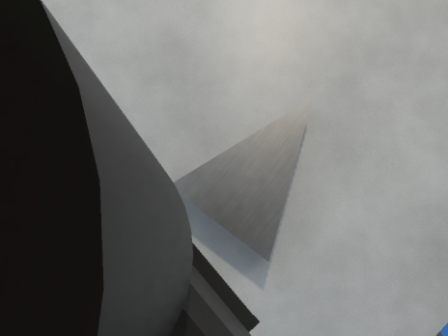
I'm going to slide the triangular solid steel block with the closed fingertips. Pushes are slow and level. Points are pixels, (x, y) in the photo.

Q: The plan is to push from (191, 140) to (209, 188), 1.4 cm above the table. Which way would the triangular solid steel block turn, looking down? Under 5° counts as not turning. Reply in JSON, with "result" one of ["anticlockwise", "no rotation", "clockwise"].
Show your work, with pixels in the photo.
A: In the photo, it goes mostly down.
The center of mass is at (250, 182).
The push's line passes left of the center of mass.
Pushing down, left of the center of mass, turns it counterclockwise.
Answer: {"result": "anticlockwise"}
